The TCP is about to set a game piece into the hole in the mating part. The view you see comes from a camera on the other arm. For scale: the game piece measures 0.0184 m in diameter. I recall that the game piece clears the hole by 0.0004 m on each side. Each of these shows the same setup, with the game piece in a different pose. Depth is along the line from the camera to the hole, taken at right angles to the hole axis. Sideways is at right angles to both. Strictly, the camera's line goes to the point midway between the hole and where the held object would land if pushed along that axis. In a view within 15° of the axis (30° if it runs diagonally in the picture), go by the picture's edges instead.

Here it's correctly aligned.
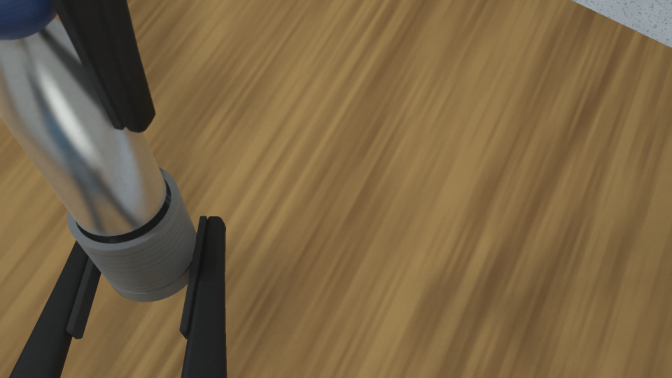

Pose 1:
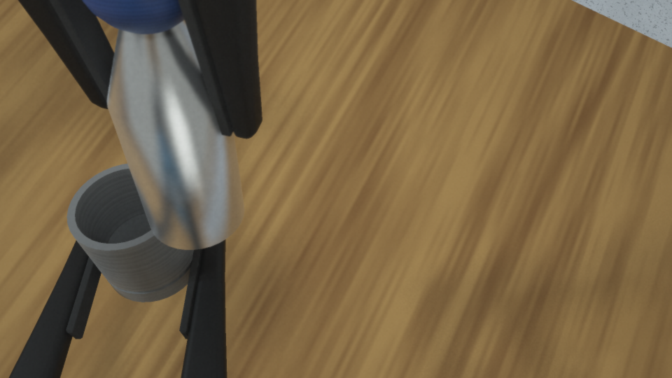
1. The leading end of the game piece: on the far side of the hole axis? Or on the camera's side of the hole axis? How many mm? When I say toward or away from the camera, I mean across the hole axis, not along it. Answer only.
11.9 mm to the camera's side
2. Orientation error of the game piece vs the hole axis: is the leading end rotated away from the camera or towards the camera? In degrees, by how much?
4 degrees towards
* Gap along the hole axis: 1.7 mm

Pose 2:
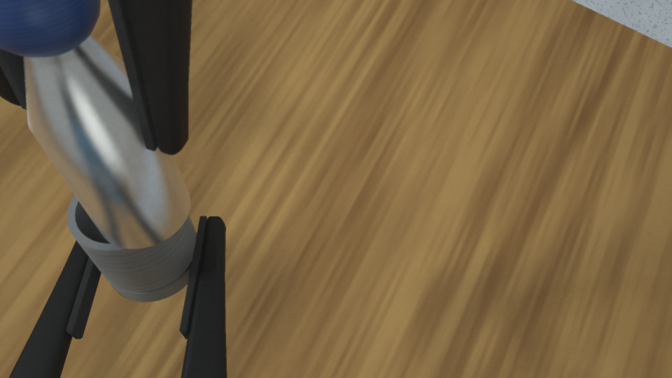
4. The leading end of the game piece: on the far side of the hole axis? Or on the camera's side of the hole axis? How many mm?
4.7 mm to the camera's side
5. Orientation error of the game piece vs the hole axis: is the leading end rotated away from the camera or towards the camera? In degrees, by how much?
0 degrees
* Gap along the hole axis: 0.3 mm

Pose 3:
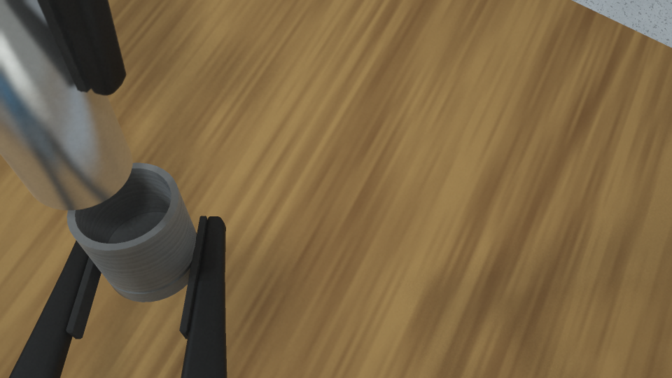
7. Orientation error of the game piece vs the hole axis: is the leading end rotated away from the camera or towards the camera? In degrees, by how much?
7 degrees away
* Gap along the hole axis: 12.2 mm

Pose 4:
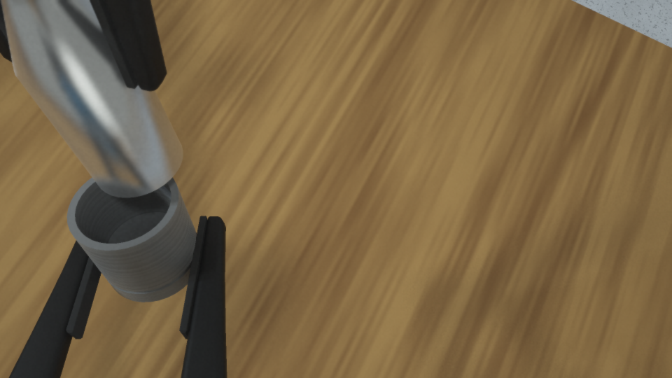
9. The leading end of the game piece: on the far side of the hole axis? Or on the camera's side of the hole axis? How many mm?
4.7 mm to the far side
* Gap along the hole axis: 4.0 mm

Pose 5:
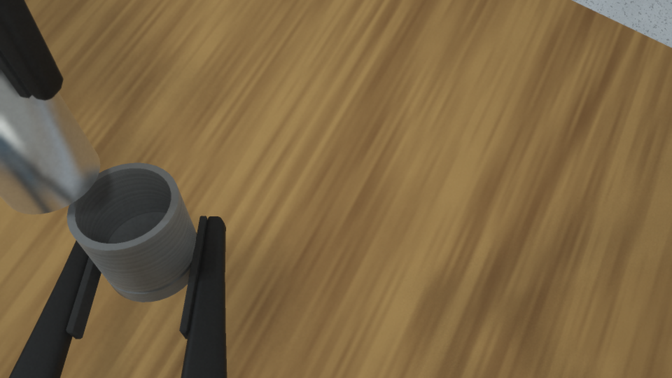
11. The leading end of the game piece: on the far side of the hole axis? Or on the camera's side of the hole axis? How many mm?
8.5 mm to the far side
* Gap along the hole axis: 7.0 mm

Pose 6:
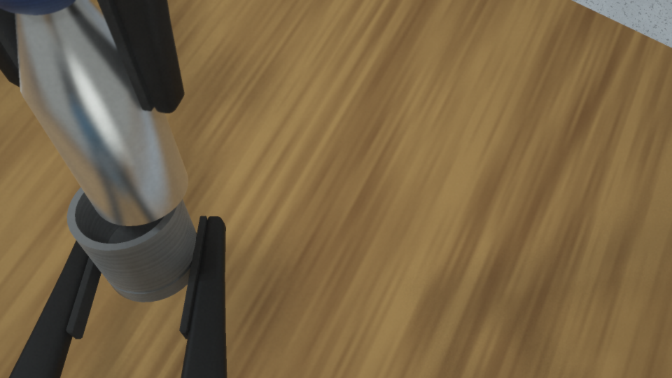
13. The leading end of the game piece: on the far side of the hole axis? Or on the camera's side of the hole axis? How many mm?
3.0 mm to the camera's side
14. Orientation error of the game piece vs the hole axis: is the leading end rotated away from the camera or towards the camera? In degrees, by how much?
1 degree towards
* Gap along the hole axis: 5.0 mm
